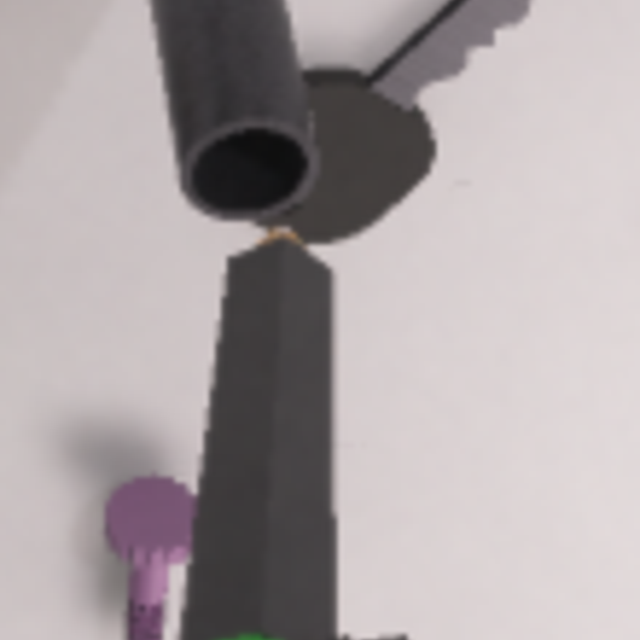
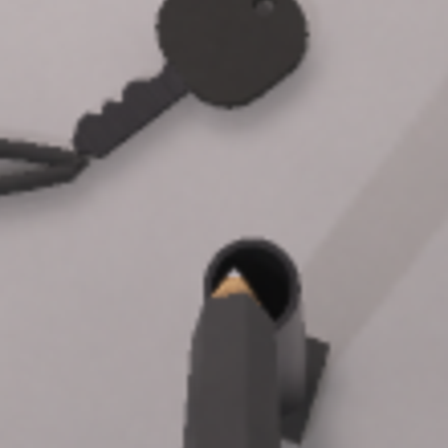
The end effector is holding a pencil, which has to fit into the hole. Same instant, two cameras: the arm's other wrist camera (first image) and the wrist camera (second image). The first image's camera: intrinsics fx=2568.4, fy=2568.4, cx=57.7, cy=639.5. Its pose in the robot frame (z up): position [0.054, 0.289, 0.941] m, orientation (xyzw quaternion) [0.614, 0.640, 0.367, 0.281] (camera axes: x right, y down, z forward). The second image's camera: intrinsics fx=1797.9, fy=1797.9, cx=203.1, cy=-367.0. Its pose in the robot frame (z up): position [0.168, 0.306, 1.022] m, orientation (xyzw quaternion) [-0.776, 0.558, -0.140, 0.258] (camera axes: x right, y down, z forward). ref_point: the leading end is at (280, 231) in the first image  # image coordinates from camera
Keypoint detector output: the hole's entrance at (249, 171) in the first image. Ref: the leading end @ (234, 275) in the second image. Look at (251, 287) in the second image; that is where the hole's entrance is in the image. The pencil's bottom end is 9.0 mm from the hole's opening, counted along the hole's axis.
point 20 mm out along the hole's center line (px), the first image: (279, 329)
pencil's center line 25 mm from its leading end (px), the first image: (275, 309)
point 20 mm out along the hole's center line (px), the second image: (243, 247)
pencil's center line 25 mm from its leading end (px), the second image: (232, 345)
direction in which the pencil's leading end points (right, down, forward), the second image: [0.02, 0.02, 1.00]
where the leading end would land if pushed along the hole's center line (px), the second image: (238, 292)
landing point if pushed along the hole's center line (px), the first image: (267, 162)

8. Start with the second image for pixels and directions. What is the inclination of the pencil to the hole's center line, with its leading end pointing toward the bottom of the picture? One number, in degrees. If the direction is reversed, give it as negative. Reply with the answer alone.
-33

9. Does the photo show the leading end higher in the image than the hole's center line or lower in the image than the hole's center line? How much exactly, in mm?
0.6 mm lower

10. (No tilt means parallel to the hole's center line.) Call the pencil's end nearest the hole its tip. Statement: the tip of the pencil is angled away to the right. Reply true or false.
false

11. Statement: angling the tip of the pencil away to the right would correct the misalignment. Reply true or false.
true

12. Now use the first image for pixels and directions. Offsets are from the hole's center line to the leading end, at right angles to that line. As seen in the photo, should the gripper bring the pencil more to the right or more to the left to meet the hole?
It should bring it more to the left.

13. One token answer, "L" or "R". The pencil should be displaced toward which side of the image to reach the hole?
L
